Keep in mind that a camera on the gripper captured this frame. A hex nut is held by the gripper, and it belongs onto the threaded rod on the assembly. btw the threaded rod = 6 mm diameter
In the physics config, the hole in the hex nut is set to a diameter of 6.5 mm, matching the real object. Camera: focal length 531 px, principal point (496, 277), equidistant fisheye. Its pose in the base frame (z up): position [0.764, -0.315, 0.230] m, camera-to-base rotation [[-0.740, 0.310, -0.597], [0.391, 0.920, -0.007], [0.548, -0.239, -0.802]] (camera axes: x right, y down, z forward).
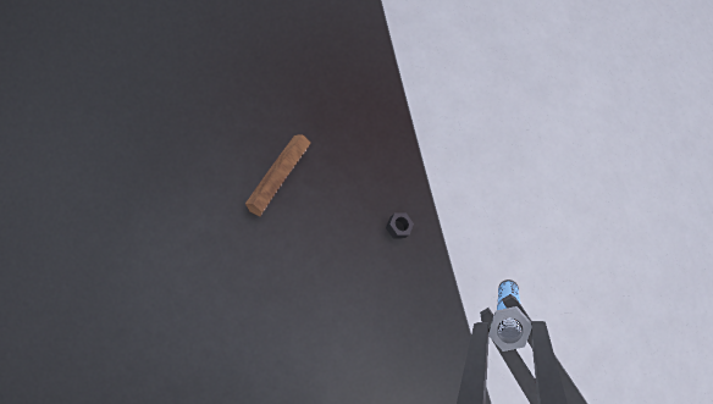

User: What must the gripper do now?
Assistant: Shift the hex nut 3.0 mm toward the bottom of the picture. Then slide it straight on.

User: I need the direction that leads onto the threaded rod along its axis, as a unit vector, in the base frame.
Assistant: [-0.64, -0.12, -0.76]

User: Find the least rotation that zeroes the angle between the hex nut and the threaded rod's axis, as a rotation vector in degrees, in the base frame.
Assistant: [0, 0, 0]
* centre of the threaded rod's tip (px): (510, 337)
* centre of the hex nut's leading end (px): (509, 326)
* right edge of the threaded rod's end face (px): (521, 337)
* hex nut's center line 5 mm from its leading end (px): (510, 330)
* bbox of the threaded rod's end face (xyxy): [498, 326, 521, 348]
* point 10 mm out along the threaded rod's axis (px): (510, 347)
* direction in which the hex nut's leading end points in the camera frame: [0.01, -0.13, 0.99]
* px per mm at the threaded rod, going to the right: 3.9
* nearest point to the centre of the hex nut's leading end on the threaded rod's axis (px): (510, 337)
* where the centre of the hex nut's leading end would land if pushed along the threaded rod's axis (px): (509, 326)
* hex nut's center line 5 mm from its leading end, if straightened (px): (510, 330)
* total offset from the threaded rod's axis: 3.0 mm
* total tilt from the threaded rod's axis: 0°
